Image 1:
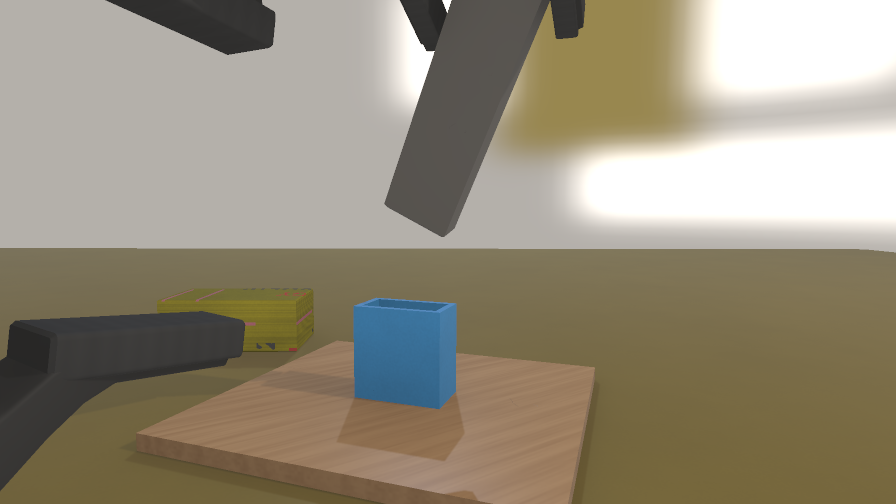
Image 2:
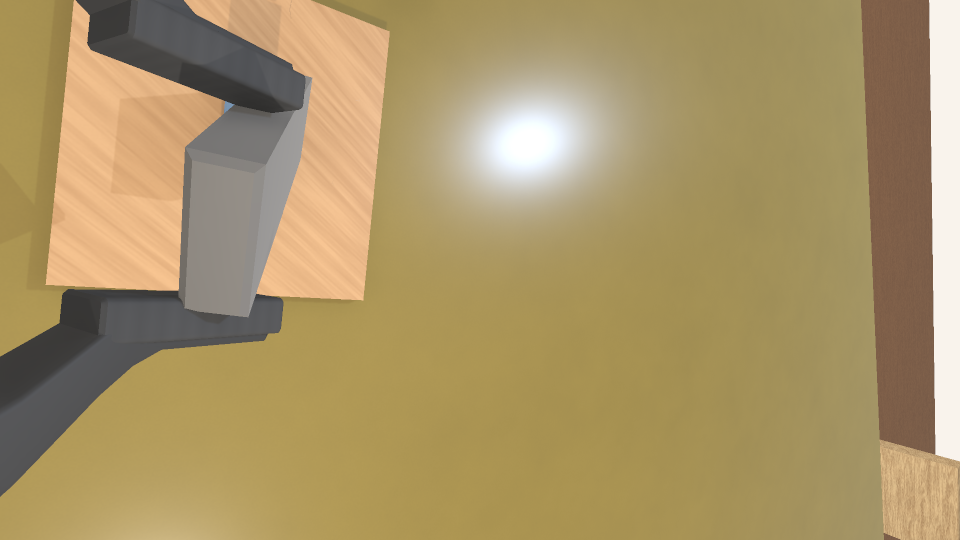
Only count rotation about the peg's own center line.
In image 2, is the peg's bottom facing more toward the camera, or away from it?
away

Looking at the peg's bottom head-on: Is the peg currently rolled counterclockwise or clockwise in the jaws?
counterclockwise

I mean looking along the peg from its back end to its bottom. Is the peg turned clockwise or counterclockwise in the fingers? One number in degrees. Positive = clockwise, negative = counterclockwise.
4

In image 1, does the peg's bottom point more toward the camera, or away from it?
away

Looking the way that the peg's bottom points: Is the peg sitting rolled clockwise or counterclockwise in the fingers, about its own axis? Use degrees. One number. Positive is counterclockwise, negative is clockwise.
-4
